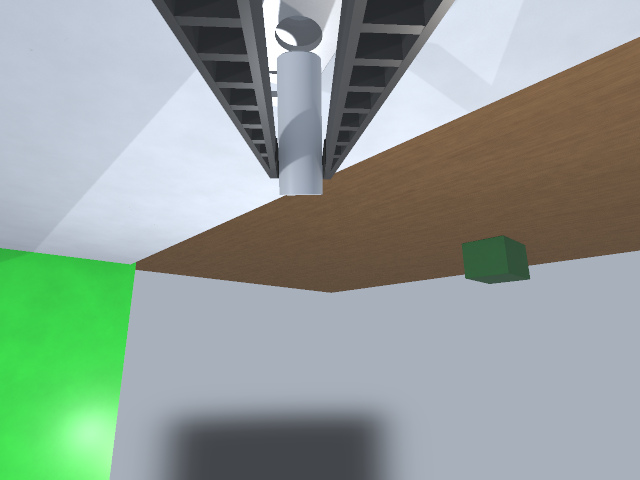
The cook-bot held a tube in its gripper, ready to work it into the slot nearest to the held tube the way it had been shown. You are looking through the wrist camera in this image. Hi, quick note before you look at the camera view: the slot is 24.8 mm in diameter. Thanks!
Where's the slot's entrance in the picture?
(298, 35)
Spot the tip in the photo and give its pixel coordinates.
(298, 58)
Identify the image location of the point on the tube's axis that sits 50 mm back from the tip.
(300, 155)
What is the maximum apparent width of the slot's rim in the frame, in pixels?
48 px
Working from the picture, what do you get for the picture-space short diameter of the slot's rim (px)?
37 px
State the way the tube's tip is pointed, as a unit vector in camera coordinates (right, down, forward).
[-0.01, -0.99, -0.10]
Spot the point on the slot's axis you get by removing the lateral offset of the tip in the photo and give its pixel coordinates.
(298, 52)
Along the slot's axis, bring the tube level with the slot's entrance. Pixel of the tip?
(299, 41)
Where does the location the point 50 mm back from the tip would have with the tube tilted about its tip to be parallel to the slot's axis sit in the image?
(297, 144)
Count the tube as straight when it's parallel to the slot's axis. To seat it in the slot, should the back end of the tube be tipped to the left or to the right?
left
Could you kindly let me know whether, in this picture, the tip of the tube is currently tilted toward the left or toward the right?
The tip is tilted toward the left.
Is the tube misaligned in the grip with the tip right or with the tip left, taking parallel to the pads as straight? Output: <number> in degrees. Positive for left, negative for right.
1
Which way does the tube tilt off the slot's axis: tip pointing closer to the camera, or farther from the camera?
closer
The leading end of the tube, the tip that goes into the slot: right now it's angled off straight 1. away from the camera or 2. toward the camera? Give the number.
2
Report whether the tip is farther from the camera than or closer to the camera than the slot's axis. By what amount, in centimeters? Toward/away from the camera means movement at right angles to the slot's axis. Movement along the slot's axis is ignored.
farther, 0.38 cm
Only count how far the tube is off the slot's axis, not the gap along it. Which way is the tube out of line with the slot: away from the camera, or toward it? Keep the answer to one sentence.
It is out of line away from the camera.
